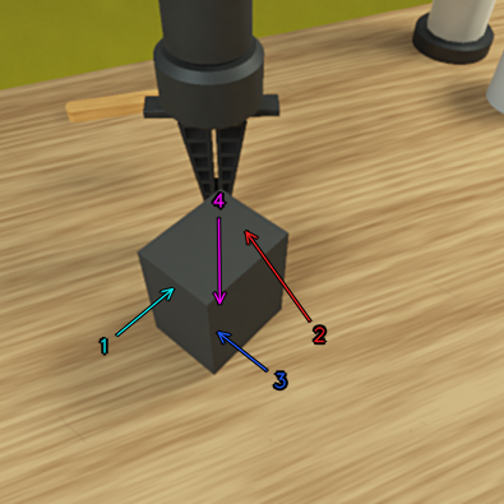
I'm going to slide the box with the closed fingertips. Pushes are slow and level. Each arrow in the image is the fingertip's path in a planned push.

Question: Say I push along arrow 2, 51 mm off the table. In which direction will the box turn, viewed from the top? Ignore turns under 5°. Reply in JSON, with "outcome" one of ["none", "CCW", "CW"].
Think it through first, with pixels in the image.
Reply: The push goes from (309, 320) to (246, 232).
In the image, it goes mostly up.
The center of mass is at (217, 283). Projected to the push's height, it's at (216, 276).
The push's line passes right of the center of mass.
Pushing up, right of the center of mass, turns it counterclockwise.
Answer: {"outcome": "CCW"}
